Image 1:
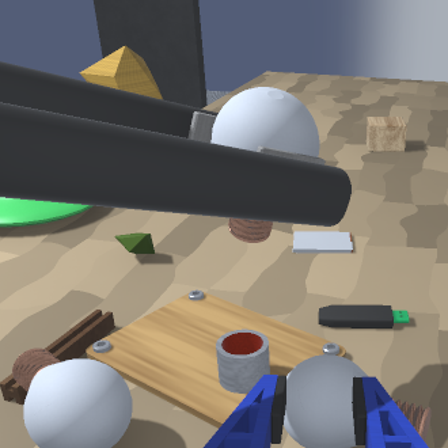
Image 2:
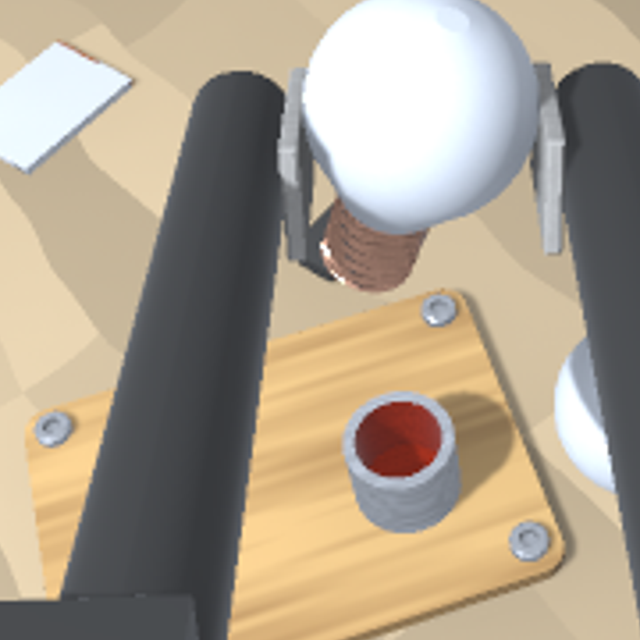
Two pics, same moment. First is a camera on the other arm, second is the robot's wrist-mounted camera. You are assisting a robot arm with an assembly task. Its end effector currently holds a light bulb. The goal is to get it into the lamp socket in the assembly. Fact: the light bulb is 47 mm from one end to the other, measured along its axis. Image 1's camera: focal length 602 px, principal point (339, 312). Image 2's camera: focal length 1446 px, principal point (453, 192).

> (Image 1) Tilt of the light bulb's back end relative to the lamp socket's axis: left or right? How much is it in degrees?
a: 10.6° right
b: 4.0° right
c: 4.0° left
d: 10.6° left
a
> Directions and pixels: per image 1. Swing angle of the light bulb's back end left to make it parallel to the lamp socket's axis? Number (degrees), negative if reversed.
10.6
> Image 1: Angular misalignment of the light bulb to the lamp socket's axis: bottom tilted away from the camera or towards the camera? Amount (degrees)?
away, 17.0°
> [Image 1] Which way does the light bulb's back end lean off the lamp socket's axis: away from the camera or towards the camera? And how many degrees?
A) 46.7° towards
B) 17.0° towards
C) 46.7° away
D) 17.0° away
B
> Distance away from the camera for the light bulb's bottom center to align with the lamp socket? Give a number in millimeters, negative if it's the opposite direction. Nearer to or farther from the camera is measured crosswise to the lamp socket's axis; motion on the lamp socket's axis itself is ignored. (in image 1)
-2.7
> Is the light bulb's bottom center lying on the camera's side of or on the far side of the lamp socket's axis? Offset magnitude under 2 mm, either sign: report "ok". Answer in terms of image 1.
far side
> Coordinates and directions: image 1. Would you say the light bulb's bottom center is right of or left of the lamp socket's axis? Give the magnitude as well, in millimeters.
right, 4.6 mm
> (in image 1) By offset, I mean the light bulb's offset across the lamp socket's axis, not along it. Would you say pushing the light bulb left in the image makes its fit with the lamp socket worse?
No
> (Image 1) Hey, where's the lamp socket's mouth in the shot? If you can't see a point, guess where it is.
(242, 343)
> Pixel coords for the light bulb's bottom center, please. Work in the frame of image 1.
(249, 230)
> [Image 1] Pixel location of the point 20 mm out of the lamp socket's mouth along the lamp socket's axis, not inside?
(239, 293)
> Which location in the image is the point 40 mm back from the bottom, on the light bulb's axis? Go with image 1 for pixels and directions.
(271, 118)
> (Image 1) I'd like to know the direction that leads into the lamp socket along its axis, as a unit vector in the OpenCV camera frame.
[-0.03, 0.86, 0.51]
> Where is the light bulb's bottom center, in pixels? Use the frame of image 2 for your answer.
(366, 256)
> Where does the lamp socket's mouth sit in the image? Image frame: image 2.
(398, 439)
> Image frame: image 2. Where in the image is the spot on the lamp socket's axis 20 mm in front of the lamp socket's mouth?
(383, 371)
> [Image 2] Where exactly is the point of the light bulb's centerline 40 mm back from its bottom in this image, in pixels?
(437, 60)
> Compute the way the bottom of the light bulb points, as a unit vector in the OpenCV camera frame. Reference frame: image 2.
[-0.26, 0.64, 0.72]
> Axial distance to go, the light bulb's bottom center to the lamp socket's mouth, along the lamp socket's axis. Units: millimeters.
41.6 mm
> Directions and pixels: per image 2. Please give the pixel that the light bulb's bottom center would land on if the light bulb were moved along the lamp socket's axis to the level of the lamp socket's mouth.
(398, 411)
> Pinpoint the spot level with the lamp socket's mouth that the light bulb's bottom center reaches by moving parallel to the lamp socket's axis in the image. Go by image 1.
(255, 338)
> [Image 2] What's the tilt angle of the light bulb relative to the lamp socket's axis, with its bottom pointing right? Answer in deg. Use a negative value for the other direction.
-19.8
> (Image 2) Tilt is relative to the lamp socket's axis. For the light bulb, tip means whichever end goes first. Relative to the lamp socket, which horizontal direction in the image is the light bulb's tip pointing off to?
Left
